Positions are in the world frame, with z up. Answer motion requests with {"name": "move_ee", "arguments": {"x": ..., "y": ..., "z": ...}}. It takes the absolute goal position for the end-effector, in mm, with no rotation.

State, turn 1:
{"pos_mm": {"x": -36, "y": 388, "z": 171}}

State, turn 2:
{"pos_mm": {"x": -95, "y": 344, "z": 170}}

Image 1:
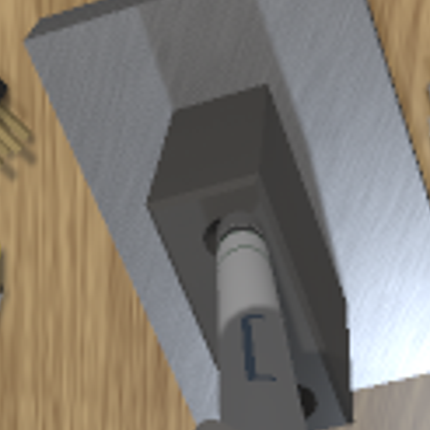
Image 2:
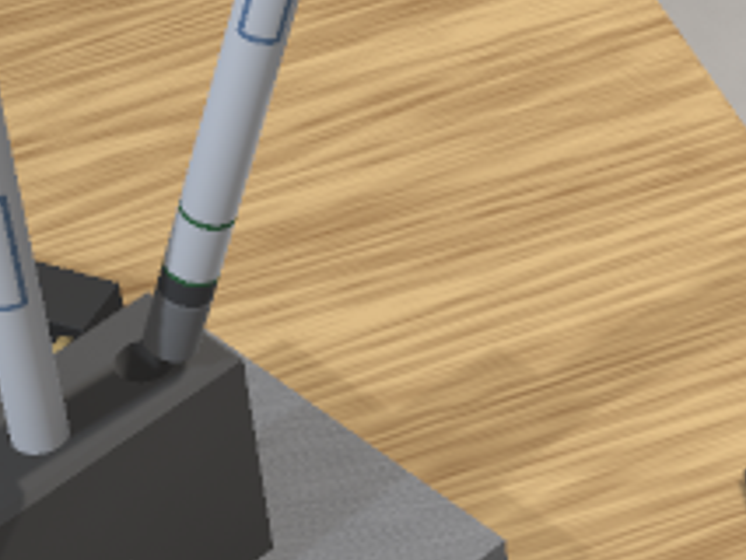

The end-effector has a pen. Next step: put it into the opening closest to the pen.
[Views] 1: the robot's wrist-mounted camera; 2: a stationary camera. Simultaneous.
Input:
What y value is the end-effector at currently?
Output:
344

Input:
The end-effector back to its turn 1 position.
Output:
{"name": "move_ee", "arguments": {"x": -36, "y": 388, "z": 171}}

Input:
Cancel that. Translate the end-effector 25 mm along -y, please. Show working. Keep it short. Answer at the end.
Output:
Now at {"x": -95, "y": 344, "z": 170}
Move by {"x": 0, "y": -25, "z": 0}
x: -95 + 0 = -95
y: 344 - 25 = 319
z: 170 + 0 = 170
Answer: {"name": "move_ee", "arguments": {"x": -95, "y": 319, "z": 170}}
